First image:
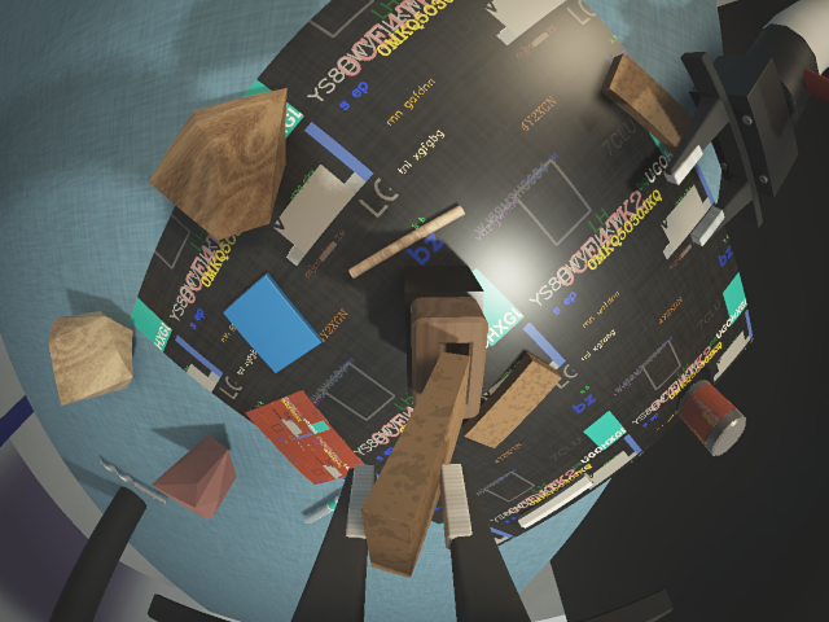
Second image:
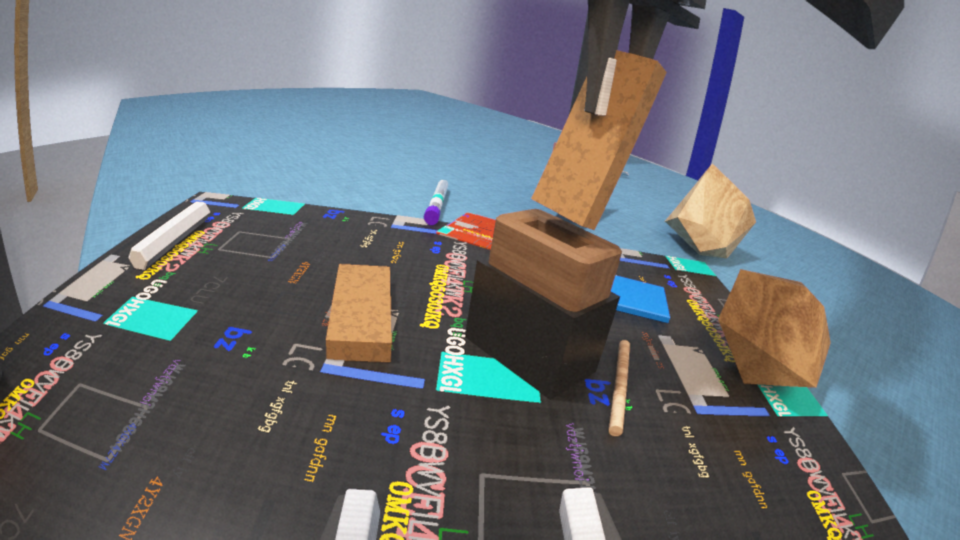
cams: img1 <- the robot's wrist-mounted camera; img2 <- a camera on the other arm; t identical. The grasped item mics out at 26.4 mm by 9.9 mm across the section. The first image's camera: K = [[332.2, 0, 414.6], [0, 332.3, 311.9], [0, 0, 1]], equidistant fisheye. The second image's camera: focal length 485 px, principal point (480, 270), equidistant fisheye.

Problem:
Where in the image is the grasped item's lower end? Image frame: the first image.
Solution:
(453, 385)

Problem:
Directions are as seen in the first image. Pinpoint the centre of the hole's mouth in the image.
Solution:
(453, 376)

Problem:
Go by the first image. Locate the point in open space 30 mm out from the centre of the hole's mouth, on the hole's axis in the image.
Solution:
(465, 430)

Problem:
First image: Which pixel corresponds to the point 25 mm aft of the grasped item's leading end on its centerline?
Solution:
(437, 429)

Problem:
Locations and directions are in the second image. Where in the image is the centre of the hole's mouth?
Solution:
(555, 231)

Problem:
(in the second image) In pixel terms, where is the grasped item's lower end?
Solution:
(562, 214)

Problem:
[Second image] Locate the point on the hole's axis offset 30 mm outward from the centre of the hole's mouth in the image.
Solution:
(571, 157)

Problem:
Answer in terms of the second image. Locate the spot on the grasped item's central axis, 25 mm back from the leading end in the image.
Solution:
(589, 155)

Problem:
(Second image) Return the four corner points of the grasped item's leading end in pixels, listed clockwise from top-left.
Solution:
(530, 198), (544, 203), (594, 230), (582, 226)

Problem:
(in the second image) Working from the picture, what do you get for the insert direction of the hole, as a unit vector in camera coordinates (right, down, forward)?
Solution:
[-0.15, 0.89, 0.43]

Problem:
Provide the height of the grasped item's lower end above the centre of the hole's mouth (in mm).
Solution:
7

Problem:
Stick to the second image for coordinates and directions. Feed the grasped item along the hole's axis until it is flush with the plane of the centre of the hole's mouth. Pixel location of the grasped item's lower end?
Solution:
(558, 231)

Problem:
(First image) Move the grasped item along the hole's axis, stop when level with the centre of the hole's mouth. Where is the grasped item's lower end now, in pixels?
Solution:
(451, 374)

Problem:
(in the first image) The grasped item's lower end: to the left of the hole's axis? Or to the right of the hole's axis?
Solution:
Left

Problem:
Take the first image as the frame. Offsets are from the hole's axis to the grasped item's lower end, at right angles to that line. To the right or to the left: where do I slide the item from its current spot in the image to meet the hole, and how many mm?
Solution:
To the right, 1 mm

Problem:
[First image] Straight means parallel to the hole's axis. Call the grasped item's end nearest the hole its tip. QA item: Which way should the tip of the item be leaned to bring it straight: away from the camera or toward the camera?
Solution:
The tip should be leaned 7° toward the camera.

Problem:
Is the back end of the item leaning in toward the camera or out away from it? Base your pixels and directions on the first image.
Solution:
toward

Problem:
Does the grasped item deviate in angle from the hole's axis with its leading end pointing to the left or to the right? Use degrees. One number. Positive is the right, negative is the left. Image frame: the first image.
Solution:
17

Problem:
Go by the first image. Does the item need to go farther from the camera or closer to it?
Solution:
Farther from the camera, by 1 mm.
